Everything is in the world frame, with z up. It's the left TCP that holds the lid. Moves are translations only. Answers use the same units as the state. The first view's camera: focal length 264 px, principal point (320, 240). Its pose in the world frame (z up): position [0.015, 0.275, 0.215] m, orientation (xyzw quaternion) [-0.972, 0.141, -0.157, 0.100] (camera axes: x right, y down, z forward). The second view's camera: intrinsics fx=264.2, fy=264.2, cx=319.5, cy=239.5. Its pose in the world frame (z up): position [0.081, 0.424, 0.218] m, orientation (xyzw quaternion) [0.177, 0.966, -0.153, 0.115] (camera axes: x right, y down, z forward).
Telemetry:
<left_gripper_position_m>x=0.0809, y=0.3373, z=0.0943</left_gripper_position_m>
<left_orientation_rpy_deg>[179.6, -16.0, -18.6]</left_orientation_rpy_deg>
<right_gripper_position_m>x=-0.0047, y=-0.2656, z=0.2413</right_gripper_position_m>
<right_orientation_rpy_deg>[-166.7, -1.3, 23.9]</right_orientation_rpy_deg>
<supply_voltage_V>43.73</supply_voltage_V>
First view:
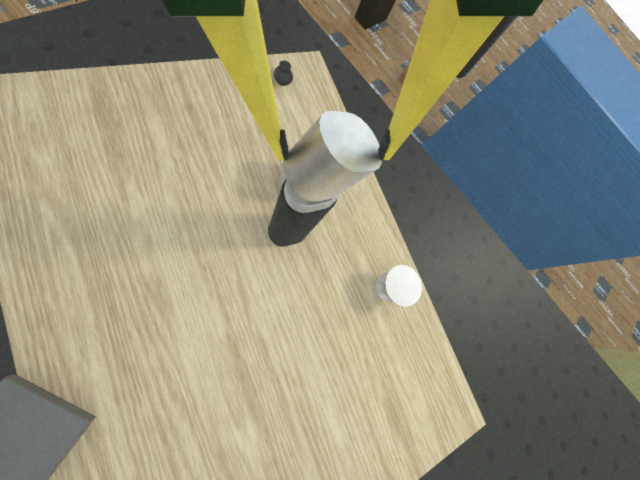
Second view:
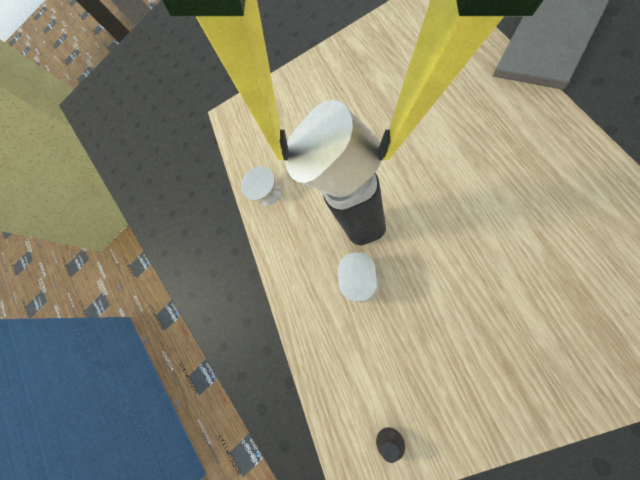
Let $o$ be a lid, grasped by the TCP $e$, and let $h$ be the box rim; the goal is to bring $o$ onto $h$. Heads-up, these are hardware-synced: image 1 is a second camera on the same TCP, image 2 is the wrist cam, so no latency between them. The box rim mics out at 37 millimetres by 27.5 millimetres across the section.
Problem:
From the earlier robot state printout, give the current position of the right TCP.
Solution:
x=-0.0047, y=-0.2656, z=0.2413
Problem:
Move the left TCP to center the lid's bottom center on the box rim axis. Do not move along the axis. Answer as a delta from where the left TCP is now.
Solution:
x=0.0048, y=-0.0001, z=0.0000
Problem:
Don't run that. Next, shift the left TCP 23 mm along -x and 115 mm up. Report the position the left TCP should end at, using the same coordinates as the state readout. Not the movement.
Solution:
x=0.0579, y=0.3373, z=0.2093
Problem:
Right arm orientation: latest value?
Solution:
[-166.7, -1.3, 23.9]
